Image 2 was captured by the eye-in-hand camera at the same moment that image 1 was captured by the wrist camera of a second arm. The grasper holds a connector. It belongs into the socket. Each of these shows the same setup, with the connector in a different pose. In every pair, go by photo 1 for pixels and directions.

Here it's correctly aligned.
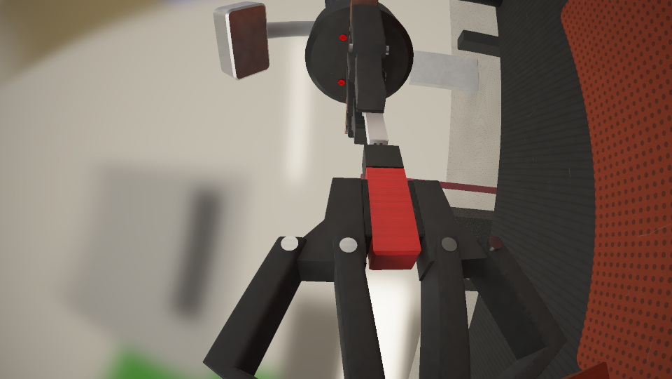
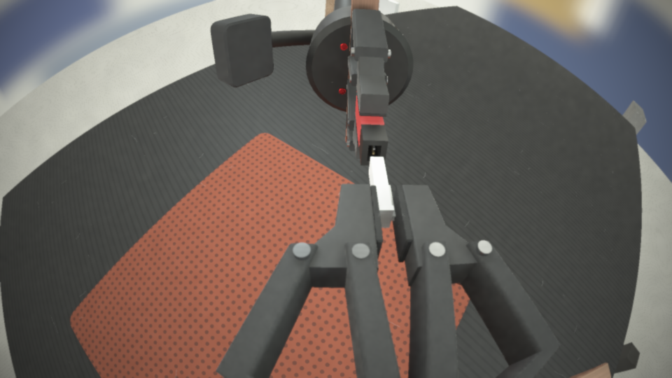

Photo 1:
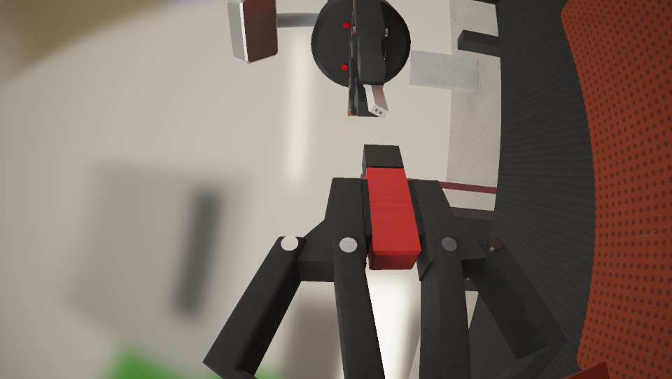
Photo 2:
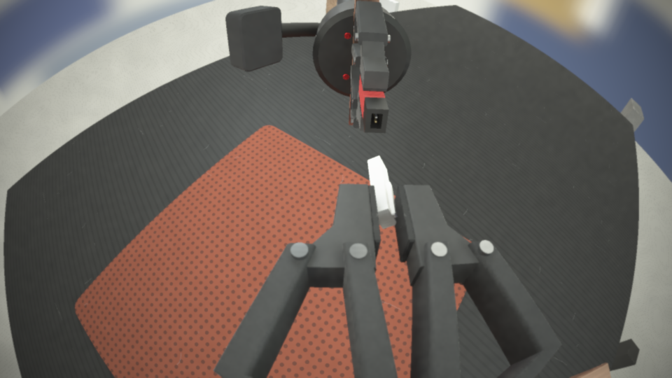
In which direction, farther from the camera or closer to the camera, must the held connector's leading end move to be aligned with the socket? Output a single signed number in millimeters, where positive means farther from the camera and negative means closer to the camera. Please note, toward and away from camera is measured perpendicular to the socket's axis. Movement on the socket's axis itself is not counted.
1.9

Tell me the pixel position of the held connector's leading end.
(378, 111)

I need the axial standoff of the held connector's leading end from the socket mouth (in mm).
29.4 mm

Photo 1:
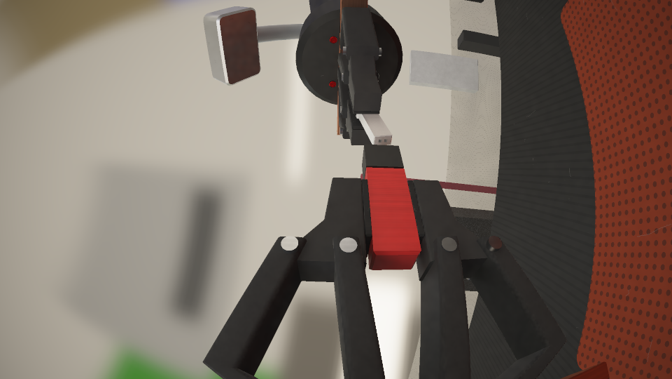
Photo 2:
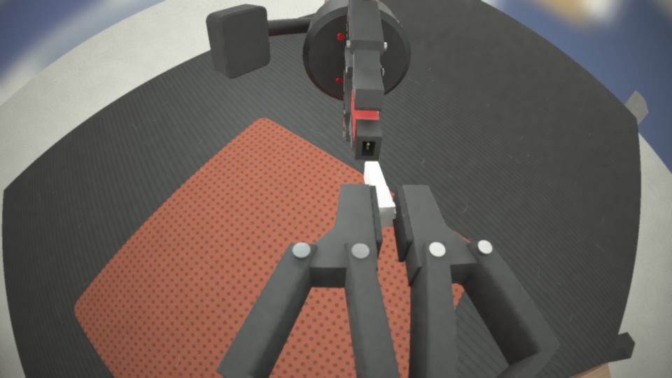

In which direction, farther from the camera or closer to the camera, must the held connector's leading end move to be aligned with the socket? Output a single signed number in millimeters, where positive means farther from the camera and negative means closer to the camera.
-1.0

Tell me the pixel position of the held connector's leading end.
(382, 140)

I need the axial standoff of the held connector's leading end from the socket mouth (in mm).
10.2 mm

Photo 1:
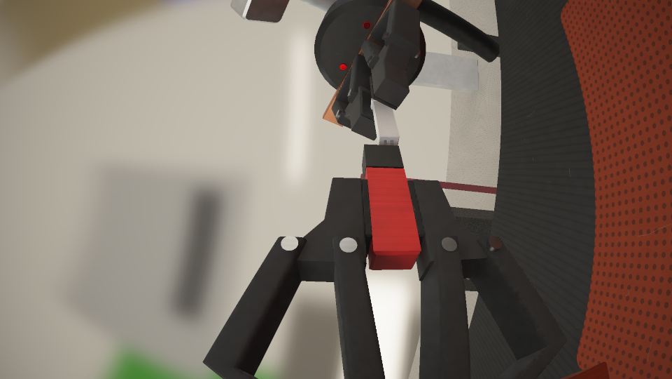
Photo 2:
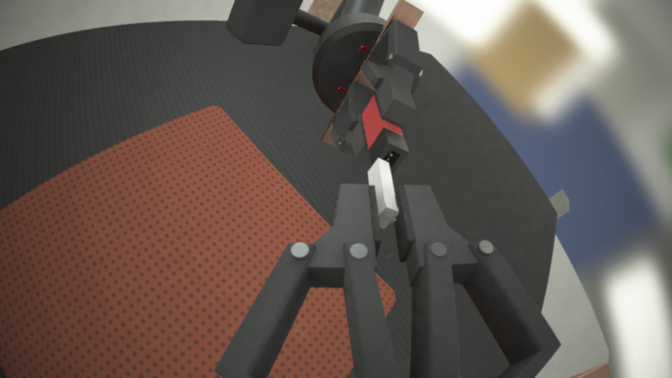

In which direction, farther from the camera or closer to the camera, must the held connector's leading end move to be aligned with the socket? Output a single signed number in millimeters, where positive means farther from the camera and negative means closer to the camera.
3.3

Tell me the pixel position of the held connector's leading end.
(388, 141)

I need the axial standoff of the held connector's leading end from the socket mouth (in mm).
3.5 mm
